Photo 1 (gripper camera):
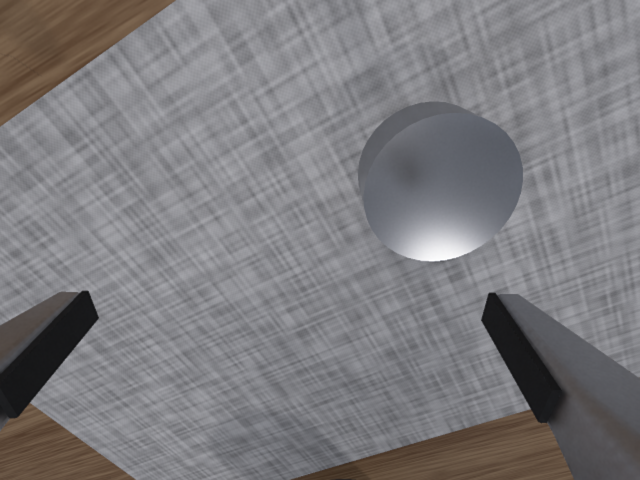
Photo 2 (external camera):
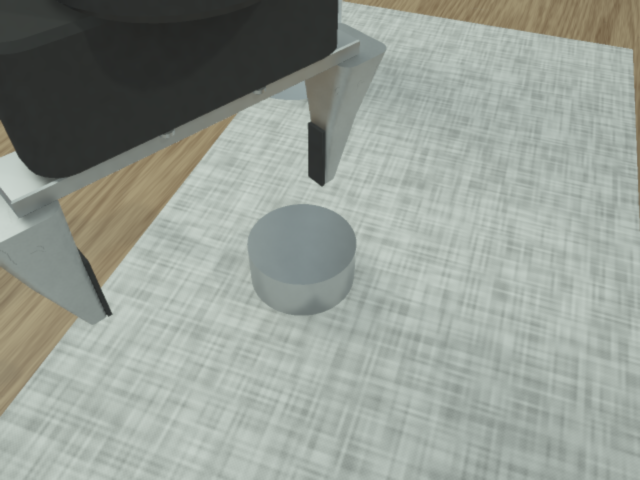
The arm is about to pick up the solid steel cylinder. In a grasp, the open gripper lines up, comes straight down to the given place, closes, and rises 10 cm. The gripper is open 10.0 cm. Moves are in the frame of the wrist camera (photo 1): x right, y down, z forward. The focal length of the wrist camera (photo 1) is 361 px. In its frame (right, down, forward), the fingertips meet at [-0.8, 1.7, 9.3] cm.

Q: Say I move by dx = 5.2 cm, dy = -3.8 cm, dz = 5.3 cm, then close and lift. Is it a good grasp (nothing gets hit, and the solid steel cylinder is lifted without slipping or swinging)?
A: Yes.

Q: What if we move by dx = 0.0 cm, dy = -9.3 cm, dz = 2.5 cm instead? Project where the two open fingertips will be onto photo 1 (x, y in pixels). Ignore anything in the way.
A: [143, 8] and [448, 7]

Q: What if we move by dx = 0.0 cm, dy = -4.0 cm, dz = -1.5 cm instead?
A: [50, 131] and [517, 130]

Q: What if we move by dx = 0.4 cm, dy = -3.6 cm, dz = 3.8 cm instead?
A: [170, 186] and [447, 186]
